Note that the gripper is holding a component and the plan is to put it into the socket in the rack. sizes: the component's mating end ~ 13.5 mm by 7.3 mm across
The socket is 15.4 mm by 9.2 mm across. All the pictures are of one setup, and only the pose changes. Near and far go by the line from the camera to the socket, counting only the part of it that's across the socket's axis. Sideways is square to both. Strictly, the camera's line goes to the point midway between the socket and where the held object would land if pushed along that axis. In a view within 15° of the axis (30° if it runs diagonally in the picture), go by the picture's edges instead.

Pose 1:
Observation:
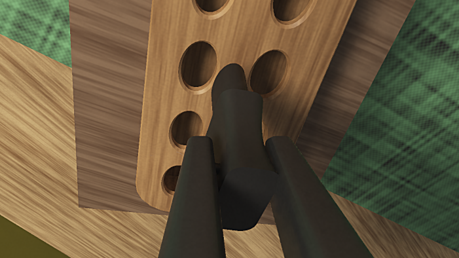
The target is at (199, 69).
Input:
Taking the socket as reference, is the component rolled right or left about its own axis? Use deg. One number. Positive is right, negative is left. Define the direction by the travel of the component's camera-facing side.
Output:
4
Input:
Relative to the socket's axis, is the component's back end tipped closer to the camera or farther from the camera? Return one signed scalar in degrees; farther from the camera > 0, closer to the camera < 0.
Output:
1
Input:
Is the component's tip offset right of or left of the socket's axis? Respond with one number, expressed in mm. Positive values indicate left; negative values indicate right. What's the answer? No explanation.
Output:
-7
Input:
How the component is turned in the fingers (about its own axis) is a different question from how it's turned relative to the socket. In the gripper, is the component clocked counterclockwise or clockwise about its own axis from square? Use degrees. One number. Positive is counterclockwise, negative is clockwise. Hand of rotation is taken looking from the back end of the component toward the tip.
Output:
-11
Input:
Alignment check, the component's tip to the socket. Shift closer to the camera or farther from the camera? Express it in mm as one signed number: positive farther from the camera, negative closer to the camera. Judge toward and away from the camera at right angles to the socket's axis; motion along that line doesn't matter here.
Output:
2
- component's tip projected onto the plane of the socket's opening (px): (224, 61)

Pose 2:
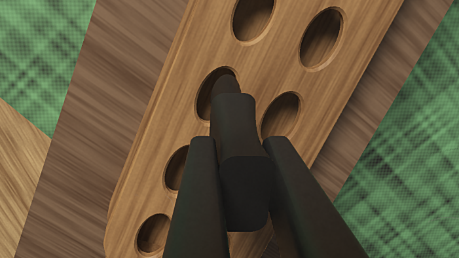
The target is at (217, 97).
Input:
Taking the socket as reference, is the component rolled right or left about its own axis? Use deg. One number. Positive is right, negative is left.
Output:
-22
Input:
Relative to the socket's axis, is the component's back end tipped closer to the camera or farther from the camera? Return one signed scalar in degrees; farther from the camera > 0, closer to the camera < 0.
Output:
8
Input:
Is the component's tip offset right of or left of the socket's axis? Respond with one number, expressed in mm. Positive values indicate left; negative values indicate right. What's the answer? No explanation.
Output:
-2
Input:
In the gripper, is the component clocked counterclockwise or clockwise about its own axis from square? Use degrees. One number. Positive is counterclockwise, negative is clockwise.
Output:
0
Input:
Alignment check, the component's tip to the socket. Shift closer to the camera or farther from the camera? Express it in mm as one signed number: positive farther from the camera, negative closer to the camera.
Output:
1
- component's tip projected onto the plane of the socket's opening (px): (221, 91)

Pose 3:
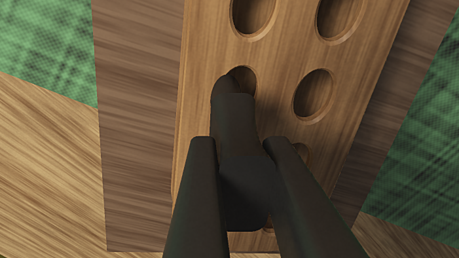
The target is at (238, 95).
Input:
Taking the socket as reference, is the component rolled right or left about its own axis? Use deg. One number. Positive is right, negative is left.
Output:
-3
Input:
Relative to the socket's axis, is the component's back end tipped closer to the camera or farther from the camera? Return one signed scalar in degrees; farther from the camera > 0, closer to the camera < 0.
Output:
-4
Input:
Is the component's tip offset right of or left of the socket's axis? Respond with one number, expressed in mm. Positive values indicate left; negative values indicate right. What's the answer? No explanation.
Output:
3
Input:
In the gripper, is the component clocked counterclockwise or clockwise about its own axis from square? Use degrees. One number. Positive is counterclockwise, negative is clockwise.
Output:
0
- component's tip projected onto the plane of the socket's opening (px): (225, 96)

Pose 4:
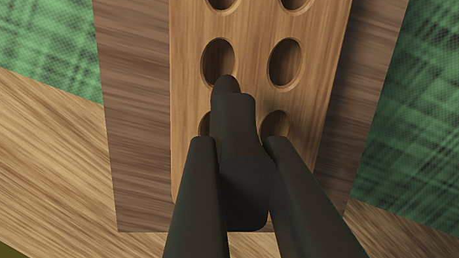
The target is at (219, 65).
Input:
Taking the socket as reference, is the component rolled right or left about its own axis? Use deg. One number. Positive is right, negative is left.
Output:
0
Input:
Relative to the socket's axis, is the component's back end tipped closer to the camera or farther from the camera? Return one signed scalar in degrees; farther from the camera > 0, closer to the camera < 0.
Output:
0
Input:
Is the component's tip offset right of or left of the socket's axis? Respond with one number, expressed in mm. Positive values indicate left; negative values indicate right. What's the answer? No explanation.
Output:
0
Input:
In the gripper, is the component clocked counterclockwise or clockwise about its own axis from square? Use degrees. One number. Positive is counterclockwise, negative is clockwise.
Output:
0
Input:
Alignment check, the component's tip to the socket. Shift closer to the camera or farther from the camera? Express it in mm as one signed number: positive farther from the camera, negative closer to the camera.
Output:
0
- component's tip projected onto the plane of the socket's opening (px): (219, 65)

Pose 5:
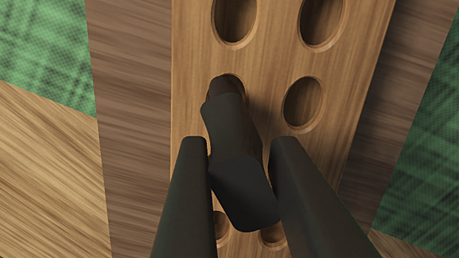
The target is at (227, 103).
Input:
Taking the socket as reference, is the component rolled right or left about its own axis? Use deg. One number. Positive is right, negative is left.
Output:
-26
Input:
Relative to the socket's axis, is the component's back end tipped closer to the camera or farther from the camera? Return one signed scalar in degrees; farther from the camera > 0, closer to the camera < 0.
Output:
0
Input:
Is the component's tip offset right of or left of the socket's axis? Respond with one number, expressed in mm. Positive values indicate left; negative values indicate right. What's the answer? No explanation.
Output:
0
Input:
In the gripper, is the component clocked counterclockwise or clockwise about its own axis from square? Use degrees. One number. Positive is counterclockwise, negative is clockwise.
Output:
25
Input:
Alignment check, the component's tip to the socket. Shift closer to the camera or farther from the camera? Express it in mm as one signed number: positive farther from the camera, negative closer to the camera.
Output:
2
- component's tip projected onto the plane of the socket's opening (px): (226, 97)

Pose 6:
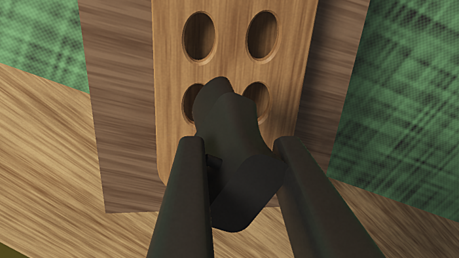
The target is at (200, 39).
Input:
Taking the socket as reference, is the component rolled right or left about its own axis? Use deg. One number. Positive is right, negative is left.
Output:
28
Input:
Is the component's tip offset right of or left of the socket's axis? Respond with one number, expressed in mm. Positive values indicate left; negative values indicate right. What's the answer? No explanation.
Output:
1
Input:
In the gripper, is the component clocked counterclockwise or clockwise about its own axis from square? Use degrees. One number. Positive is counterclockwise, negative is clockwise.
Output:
-28
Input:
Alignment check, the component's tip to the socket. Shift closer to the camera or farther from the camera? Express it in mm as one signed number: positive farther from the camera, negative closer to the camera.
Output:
-4
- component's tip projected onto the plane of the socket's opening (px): (199, 53)

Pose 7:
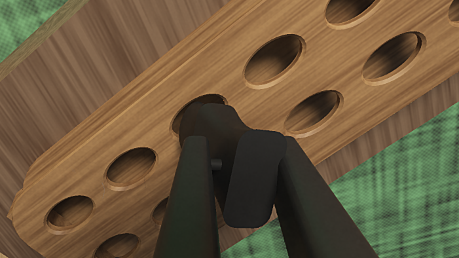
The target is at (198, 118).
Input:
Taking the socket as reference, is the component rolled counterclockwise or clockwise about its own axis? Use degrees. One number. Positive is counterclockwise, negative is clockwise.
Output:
38
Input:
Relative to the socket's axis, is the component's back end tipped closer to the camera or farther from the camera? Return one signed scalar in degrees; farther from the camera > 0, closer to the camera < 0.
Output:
-10
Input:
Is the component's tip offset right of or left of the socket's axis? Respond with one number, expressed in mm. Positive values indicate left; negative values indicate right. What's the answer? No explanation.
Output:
2
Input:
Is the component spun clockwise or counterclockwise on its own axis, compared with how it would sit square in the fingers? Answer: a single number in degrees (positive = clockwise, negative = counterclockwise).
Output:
10
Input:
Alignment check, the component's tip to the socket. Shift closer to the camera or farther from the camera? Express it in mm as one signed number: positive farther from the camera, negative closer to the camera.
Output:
-1
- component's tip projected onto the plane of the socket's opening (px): (192, 124)

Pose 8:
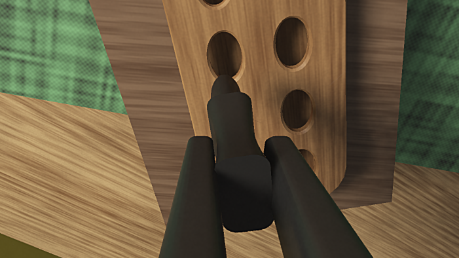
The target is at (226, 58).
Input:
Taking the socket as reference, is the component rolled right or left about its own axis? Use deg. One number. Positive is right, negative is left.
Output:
2
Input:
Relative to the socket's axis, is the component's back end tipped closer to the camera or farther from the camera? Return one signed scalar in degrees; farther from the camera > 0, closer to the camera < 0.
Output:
0
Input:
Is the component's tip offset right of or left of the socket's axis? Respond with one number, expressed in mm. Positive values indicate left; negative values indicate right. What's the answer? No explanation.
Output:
2
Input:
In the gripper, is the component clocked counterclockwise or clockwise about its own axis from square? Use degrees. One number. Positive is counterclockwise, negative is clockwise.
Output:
10
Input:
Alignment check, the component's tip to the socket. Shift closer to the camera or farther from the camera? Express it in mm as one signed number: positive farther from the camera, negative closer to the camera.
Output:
-1
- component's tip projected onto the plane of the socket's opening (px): (219, 62)
